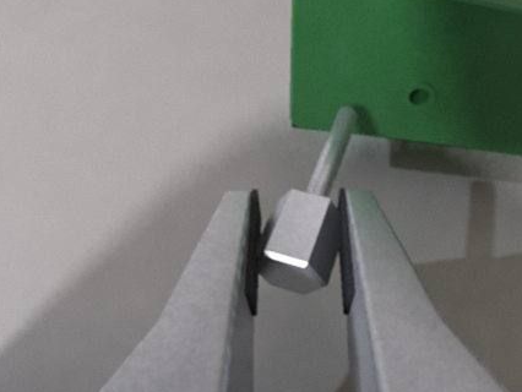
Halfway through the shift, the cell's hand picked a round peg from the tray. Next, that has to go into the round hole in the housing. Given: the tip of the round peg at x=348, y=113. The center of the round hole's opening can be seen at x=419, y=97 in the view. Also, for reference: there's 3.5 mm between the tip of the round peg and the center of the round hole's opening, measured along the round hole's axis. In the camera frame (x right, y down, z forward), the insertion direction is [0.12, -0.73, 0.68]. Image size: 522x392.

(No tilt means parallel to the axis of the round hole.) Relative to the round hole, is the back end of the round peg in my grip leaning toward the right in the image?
No

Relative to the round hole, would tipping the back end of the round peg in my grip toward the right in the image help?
Yes

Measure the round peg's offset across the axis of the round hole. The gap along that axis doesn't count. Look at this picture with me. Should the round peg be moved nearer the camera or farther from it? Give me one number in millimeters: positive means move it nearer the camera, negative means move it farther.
+1 mm

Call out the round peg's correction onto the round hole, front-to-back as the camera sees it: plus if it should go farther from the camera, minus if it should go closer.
-1 mm

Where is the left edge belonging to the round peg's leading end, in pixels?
x=341, y=112

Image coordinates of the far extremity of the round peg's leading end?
x=348, y=118

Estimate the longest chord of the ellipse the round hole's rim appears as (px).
21 px

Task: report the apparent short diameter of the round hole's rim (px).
17 px

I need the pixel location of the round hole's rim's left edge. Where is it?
x=408, y=97

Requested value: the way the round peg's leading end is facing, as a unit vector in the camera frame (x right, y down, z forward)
[0.30, -0.70, 0.65]

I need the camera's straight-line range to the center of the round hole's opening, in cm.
8.4 cm

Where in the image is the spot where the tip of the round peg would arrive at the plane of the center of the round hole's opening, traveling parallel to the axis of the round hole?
x=349, y=102

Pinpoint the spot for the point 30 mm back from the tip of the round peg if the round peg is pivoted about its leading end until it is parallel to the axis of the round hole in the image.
x=338, y=239
